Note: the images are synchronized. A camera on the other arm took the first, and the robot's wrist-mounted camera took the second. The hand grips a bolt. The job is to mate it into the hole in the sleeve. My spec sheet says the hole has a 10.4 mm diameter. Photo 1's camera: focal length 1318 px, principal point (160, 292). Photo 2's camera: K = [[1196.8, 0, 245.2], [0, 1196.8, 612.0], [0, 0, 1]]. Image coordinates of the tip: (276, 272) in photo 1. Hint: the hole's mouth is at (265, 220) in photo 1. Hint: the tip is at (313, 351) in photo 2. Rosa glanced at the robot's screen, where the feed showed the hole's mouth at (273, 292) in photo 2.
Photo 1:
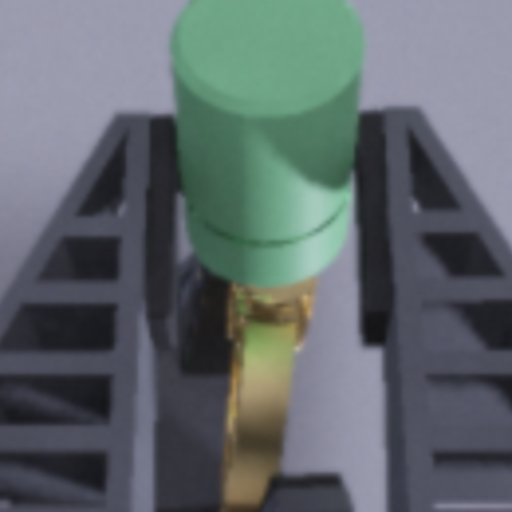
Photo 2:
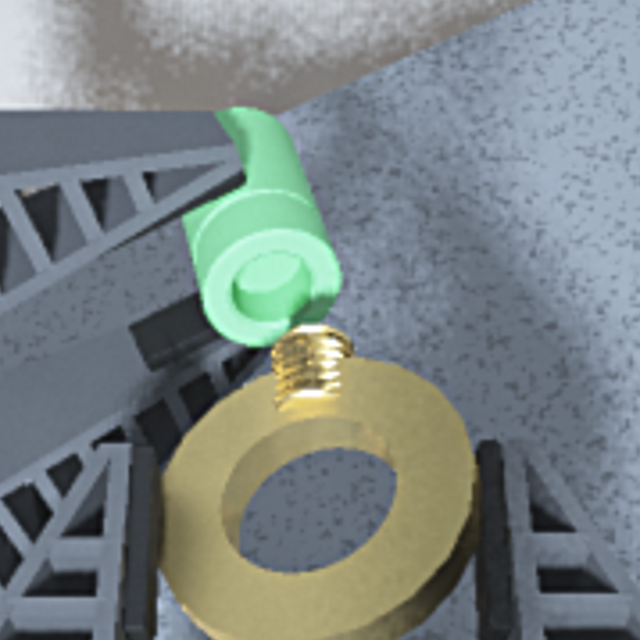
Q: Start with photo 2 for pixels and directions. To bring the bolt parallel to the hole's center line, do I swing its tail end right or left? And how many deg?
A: 13.6° right
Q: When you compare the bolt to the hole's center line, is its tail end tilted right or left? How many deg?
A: 13.6° left
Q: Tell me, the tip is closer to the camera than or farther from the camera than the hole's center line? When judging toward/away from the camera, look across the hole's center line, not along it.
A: Closer
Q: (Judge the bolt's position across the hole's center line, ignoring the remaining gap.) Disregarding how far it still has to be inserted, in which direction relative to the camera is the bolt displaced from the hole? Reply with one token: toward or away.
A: toward
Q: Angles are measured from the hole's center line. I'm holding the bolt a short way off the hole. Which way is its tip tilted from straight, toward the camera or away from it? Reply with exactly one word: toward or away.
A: toward
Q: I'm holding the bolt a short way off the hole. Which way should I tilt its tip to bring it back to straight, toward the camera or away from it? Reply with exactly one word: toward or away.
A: away
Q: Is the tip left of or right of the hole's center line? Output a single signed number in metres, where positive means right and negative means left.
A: 0.0025
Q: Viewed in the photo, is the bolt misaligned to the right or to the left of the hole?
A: Right
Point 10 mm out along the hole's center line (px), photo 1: (265, 270)
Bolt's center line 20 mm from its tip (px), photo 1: (258, 383)
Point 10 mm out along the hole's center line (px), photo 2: (289, 343)
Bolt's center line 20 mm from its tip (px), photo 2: (314, 493)
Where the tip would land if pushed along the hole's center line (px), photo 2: (289, 276)
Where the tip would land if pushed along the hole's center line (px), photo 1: (277, 201)
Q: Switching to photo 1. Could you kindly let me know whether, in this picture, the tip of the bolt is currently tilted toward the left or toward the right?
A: The tip is tilted toward the right.
